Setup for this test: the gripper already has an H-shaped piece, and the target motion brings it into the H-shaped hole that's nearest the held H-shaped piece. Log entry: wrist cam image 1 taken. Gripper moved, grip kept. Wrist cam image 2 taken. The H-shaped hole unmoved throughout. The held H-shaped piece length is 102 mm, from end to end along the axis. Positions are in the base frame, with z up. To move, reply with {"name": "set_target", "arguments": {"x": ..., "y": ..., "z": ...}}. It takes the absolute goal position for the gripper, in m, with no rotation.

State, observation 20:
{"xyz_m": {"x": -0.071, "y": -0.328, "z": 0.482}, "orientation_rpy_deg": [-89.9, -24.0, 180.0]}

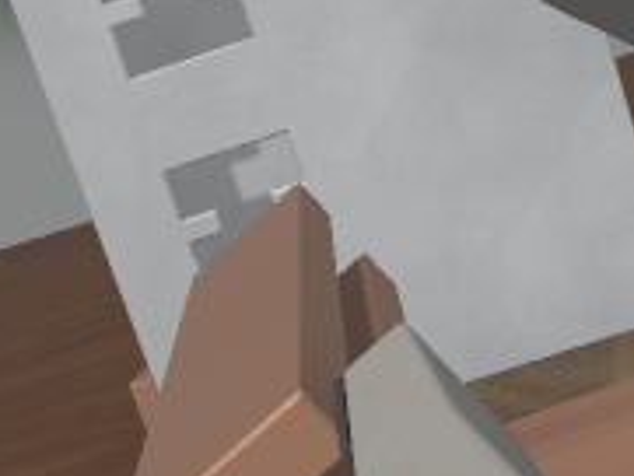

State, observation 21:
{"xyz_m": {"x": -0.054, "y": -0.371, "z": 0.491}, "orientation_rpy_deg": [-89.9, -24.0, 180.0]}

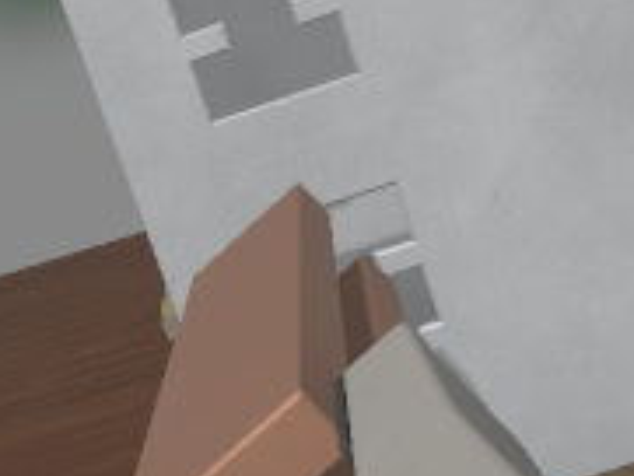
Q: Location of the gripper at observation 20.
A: {"x": -0.071, "y": -0.328, "z": 0.482}
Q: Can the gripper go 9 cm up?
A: {"name": "set_target", "arguments": {"x": -0.054, "y": -0.371, "z": 0.581}}
